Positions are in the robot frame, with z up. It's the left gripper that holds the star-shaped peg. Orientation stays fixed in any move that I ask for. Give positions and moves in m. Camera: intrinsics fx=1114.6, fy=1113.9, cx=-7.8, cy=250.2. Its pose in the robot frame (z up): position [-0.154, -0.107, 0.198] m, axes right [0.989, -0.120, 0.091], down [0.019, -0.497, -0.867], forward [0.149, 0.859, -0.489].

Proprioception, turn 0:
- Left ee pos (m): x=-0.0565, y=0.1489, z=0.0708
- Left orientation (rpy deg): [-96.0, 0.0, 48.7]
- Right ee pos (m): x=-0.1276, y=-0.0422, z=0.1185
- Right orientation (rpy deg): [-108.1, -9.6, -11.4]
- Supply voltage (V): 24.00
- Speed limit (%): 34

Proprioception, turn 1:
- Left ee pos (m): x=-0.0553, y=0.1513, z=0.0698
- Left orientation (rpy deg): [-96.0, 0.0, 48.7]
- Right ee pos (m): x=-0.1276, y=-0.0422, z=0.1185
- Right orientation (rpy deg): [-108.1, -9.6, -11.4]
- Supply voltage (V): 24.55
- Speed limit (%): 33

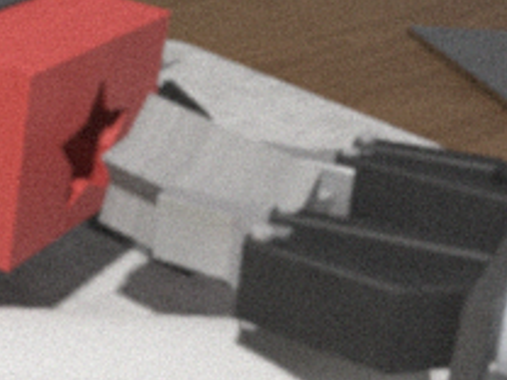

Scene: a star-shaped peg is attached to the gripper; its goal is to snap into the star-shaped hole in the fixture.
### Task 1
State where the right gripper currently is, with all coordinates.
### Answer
x=-0.1276, y=-0.0422, z=0.1185

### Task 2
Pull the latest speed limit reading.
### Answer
33%

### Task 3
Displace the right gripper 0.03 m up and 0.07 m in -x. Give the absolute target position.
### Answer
x=-0.1976, y=-0.0422, z=0.1485
